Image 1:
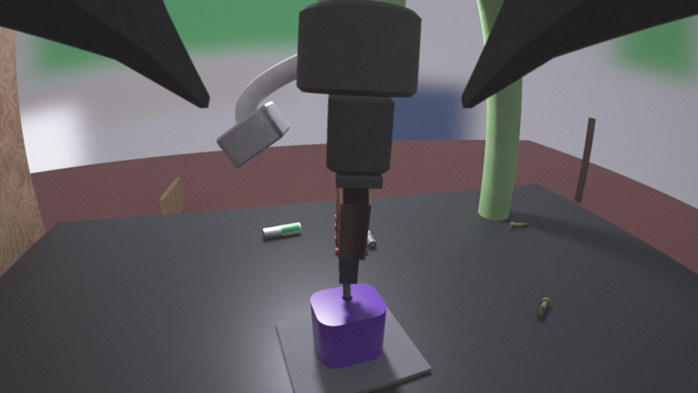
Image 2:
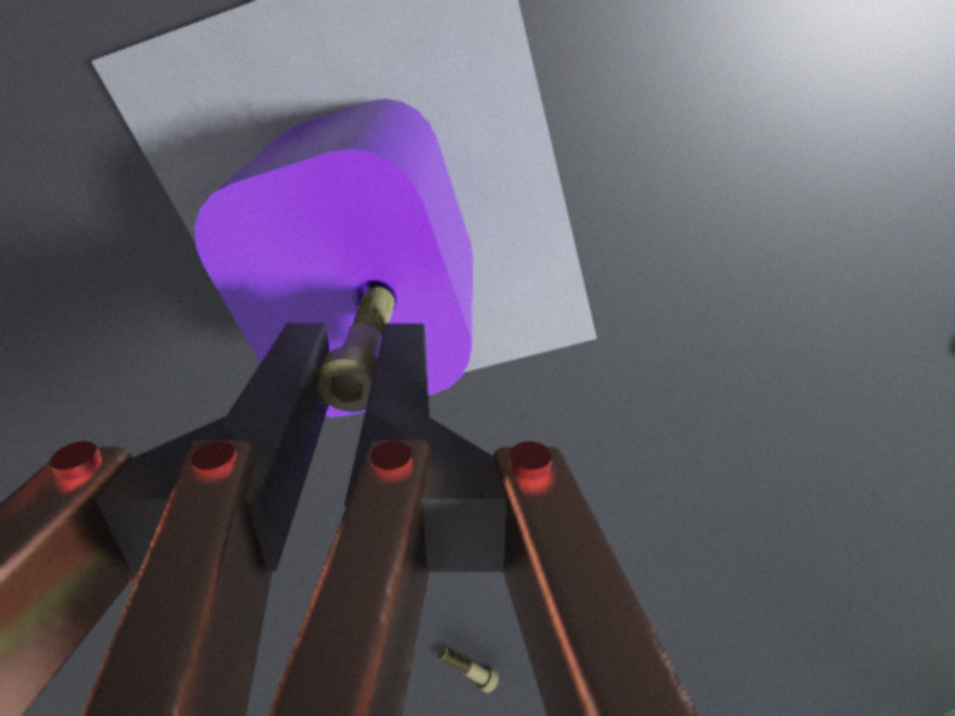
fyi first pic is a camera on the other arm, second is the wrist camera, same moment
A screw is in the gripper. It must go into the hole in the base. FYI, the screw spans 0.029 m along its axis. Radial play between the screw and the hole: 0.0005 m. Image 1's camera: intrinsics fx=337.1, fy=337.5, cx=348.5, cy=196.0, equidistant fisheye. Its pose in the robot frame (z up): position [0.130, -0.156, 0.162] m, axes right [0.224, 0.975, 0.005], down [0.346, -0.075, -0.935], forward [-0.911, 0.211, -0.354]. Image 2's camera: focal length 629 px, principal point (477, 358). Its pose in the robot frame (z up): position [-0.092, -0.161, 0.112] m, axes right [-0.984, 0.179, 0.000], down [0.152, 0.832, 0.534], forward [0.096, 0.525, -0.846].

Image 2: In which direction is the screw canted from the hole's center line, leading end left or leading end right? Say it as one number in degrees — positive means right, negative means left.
2

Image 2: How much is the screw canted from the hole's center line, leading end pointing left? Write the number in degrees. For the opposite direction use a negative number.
-2

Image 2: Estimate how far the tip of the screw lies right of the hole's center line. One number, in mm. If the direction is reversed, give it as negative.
1

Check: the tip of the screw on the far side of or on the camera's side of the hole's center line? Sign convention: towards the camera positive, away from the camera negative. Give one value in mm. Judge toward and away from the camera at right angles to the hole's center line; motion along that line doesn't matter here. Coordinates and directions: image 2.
1

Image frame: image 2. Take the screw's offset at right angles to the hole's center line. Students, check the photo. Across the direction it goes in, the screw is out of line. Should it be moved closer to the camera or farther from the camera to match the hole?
Farther
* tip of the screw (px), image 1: (346, 295)
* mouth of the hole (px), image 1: (347, 297)
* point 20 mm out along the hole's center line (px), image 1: (347, 275)
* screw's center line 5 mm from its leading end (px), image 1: (346, 289)
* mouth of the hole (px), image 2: (374, 298)
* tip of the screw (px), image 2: (378, 301)
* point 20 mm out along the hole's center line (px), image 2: (357, 355)
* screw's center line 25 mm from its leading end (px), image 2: (351, 375)
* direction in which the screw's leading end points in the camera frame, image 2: [0.03, -0.52, 0.85]
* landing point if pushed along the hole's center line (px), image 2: (380, 297)
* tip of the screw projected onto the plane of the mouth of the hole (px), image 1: (346, 296)

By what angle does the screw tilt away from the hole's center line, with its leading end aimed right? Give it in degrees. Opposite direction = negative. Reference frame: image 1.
1

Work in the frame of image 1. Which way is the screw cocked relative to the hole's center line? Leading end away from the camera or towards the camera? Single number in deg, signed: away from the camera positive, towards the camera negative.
2
